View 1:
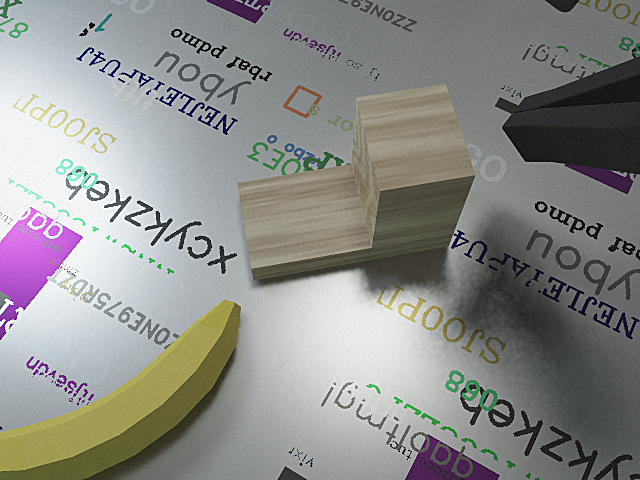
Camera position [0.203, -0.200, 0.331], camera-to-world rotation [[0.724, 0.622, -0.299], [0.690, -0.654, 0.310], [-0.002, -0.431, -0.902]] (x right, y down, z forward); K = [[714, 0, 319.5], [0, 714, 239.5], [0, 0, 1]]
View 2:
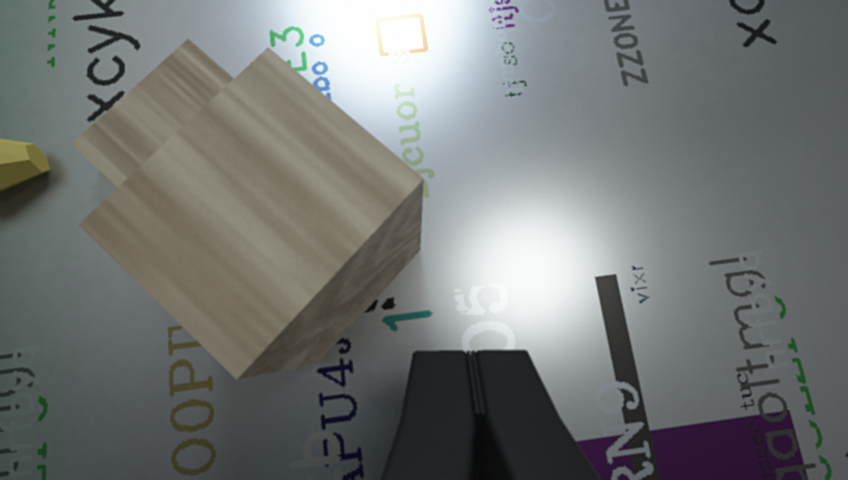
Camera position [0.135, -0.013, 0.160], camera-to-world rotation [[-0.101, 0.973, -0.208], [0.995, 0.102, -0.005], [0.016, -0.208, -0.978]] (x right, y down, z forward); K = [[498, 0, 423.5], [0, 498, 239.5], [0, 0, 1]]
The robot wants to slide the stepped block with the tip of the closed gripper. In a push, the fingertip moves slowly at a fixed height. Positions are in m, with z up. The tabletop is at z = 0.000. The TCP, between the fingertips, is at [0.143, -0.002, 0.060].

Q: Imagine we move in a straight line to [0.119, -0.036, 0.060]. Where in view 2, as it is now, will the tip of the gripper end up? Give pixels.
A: [310, 253]

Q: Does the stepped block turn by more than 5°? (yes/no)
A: no

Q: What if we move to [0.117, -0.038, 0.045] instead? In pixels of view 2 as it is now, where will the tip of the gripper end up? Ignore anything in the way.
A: [317, 256]

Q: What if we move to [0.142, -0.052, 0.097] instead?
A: [89, 371]
